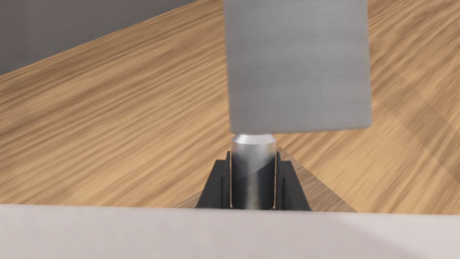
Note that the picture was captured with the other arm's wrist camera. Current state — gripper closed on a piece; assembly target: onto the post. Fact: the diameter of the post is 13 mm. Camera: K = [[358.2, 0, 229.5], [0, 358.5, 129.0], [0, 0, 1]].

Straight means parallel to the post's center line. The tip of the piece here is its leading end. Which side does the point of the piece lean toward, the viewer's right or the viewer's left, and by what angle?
The viewer's right, 4°
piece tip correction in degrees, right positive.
-4
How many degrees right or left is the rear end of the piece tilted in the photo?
4° left.
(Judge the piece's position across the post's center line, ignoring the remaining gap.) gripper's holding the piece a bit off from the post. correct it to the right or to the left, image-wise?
to the left
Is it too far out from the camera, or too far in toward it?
Too far in toward the camera, 57.3 mm.
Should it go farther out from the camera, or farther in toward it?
Farther out from the camera, 57.3 mm.
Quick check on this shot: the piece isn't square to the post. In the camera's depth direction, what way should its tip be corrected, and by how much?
Away from the camera, 9°
